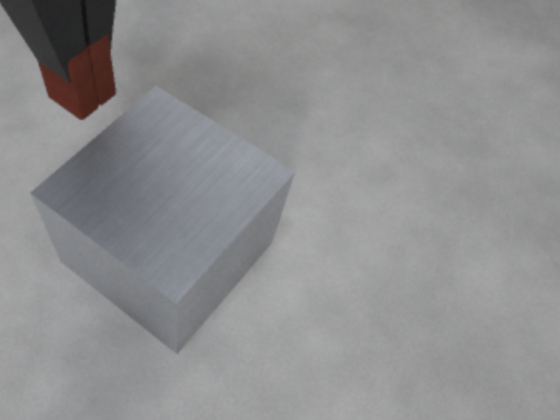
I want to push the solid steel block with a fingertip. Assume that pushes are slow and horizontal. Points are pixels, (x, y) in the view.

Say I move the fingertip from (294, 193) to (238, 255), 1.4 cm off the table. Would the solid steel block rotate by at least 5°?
Yes.
